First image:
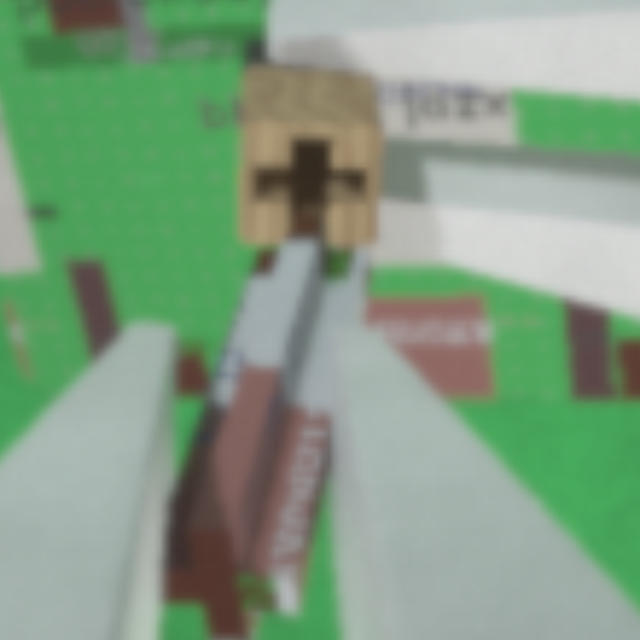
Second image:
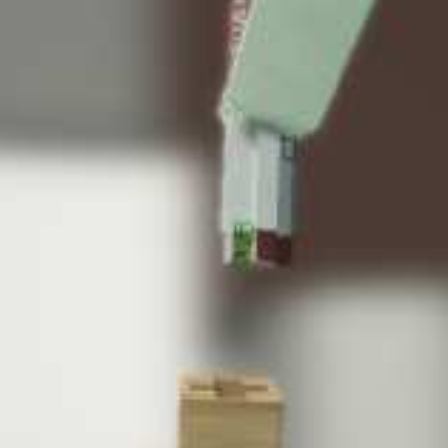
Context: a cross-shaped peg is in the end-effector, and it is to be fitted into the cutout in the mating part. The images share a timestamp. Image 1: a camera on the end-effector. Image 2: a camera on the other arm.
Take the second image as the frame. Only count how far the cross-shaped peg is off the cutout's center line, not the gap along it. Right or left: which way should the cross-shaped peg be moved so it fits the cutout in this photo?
left
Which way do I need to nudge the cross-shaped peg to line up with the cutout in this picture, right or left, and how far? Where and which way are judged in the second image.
Left, 3.4 mm
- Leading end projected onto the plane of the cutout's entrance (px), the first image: (309, 159)
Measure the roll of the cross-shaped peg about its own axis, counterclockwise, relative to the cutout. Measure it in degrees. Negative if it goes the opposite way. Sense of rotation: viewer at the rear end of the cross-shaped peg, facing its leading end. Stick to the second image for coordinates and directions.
8
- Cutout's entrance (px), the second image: (229, 388)
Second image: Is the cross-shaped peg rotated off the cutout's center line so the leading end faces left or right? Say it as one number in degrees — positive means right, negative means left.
0
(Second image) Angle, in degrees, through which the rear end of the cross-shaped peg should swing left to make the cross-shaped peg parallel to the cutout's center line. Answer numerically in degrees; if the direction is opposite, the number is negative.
0
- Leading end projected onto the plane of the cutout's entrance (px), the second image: (249, 388)
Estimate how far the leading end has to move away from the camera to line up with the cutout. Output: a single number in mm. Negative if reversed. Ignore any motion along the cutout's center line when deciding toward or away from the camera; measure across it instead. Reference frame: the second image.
-0.5
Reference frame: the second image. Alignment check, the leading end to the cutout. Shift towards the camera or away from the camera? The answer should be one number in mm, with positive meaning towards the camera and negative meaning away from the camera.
0.5
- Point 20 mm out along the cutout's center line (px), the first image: (315, 287)
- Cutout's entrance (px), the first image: (310, 185)
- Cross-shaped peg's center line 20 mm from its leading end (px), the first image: (279, 385)
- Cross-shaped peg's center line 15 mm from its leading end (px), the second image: (259, 175)
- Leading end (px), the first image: (315, 261)
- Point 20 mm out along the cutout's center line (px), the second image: (234, 267)
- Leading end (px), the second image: (255, 265)
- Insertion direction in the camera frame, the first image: [0.02, -0.40, 0.91]
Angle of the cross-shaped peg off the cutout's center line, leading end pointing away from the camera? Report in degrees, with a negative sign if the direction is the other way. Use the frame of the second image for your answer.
-11
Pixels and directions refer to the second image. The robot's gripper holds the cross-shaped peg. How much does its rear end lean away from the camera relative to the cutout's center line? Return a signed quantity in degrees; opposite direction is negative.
11
